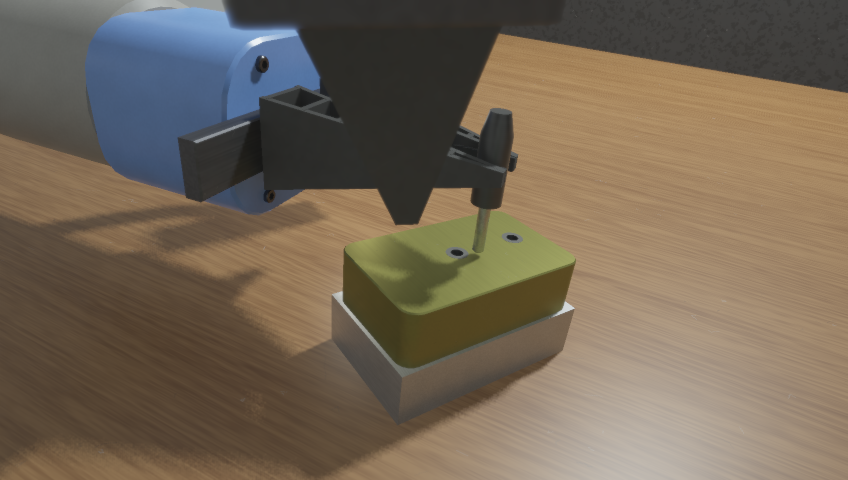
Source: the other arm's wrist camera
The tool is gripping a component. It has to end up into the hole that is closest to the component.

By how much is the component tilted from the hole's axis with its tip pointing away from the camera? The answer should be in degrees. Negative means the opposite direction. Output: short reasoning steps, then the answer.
Tip at (477, 251)
30 mm back along its center line: (491, 167)
If it were straight, that would be at (491, 167)
The difference has a component of 0.0 px farther from the camera
At about 1.14 px/mm, that's 0.0 / 1.14 = 0.0 mm
Its top leans asin(0.0 / 30) = 0° that way
So: 0
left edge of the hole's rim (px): (450, 251)
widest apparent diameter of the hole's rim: 13 px
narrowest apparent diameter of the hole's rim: 6 px
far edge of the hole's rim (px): (457, 249)
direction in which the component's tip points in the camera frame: [-0.10, 0.86, 0.50]
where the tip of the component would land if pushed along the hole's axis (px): (477, 254)
